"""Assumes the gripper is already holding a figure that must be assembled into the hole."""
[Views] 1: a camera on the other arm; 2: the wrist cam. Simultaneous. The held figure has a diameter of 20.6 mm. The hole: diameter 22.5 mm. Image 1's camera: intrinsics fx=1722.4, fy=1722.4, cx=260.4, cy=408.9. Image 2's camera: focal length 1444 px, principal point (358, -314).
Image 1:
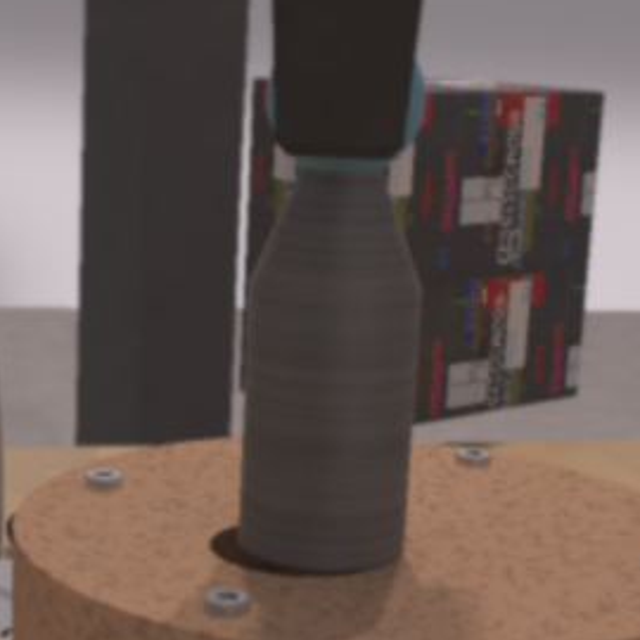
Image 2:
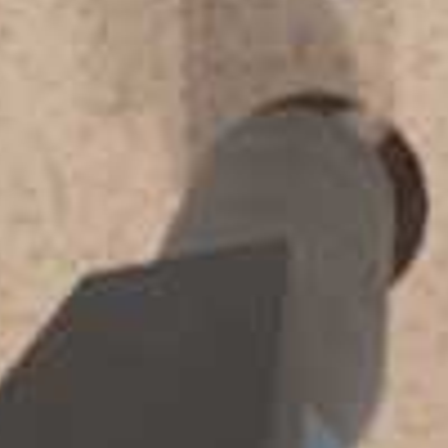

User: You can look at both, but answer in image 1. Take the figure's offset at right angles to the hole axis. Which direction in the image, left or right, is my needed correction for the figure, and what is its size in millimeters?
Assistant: Left, 2.6 mm
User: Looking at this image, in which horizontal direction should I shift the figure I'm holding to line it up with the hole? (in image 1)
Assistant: To the left.
